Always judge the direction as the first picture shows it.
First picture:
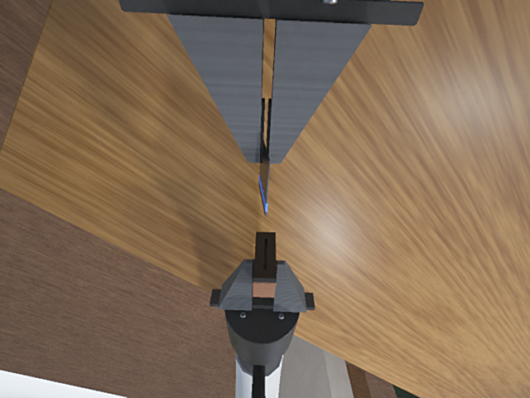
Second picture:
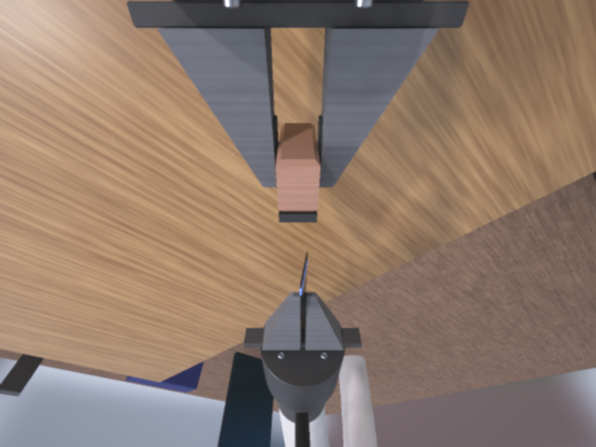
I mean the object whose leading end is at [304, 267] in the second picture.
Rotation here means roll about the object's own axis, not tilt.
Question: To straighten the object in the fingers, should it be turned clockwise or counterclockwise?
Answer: Clockwise
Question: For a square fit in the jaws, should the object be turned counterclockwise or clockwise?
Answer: Clockwise
